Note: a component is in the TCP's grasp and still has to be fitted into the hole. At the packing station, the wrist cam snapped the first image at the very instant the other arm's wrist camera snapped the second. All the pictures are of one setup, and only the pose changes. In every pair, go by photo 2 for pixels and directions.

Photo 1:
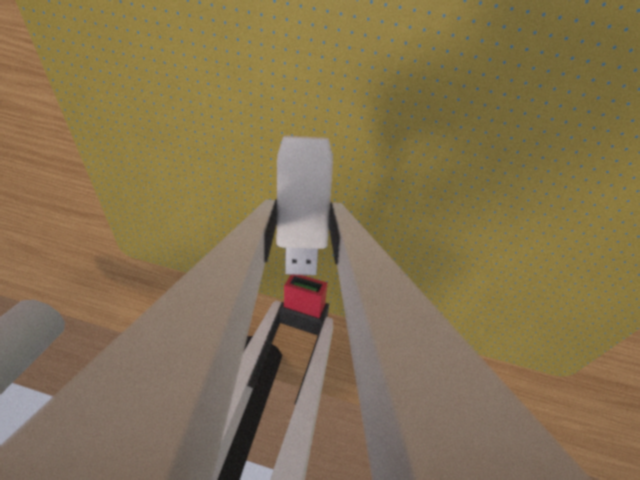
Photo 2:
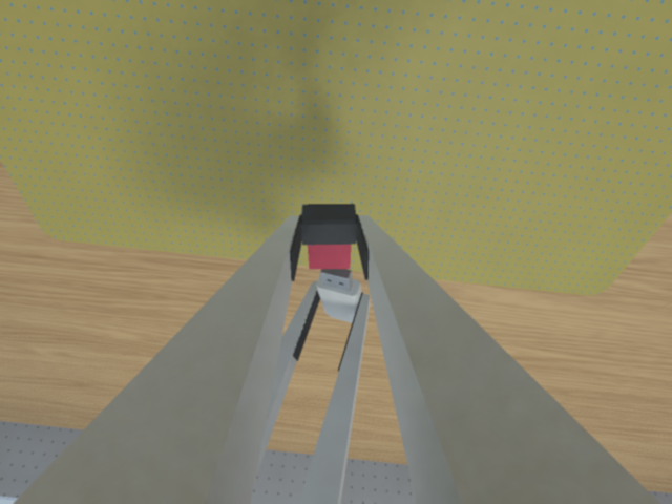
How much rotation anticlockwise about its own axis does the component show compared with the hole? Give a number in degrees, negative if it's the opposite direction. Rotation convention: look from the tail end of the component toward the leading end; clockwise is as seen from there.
20
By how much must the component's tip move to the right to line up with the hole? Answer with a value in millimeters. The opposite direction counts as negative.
-2.4
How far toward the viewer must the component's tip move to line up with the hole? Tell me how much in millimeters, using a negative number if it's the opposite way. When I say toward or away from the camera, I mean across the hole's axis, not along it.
0.0
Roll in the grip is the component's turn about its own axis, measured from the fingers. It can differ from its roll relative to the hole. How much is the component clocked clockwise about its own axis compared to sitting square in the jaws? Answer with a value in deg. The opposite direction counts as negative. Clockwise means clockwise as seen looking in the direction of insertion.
0

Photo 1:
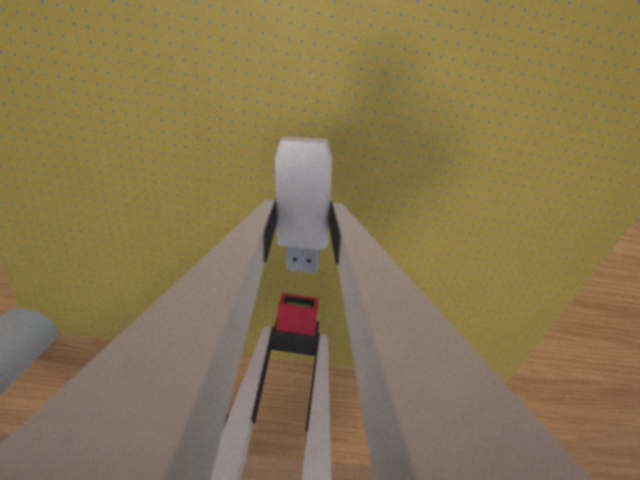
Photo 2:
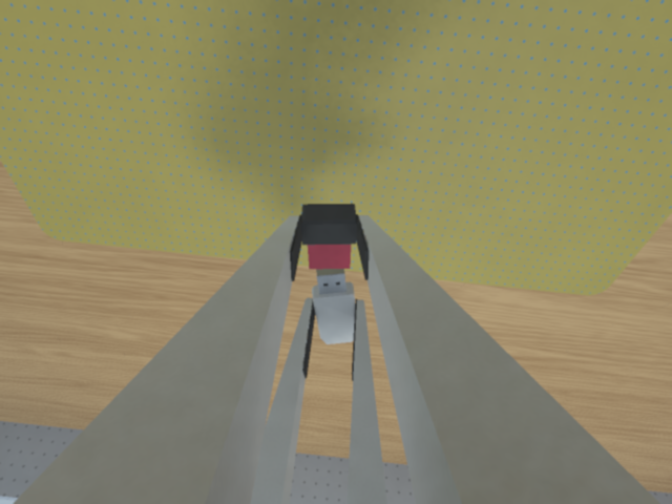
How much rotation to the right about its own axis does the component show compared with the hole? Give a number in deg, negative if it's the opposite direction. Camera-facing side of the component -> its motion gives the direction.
2
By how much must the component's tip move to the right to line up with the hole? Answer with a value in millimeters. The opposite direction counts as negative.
-0.3
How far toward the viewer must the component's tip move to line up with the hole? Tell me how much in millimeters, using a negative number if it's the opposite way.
5.6
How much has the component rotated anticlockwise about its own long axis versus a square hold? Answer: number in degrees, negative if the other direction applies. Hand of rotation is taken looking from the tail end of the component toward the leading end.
-9

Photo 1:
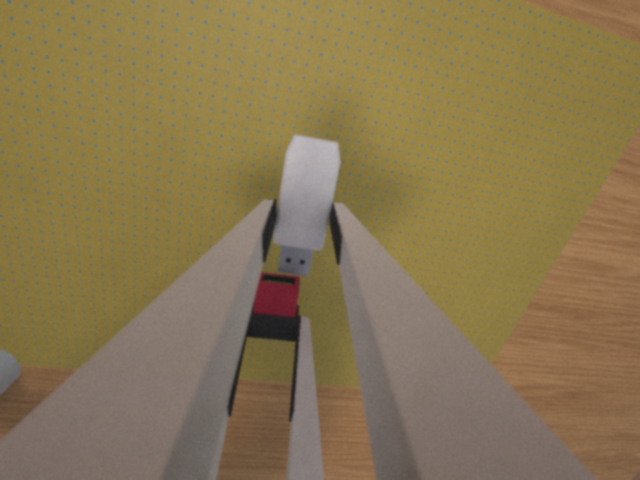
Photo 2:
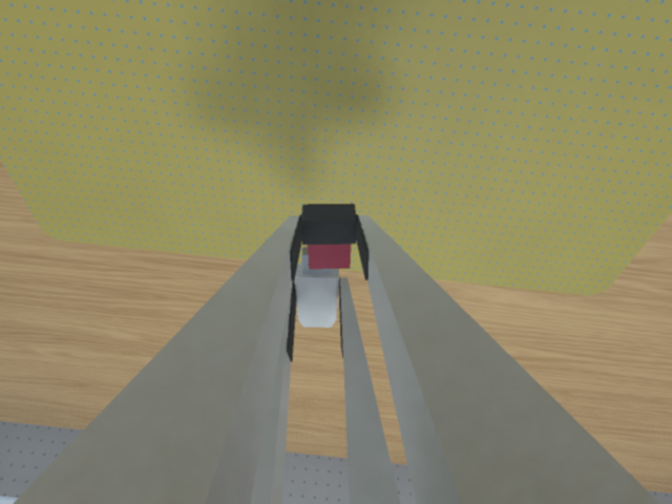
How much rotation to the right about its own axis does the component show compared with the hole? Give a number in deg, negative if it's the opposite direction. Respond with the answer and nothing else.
-1
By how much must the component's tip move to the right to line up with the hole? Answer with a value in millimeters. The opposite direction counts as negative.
4.8
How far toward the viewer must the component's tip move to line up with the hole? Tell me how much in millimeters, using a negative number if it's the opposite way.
6.6
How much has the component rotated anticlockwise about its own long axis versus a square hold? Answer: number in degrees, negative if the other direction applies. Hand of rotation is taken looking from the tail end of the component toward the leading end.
1
